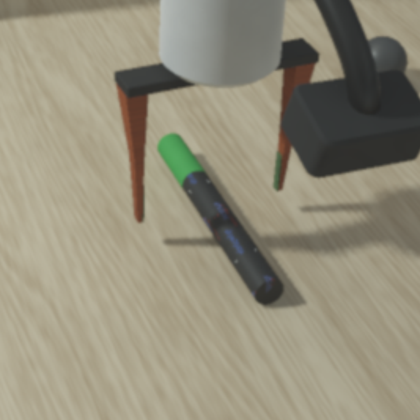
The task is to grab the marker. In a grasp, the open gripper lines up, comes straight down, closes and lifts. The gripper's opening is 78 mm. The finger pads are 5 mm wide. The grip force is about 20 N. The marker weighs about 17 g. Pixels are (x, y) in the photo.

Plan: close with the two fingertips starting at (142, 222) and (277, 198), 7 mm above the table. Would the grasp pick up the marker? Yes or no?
Yes
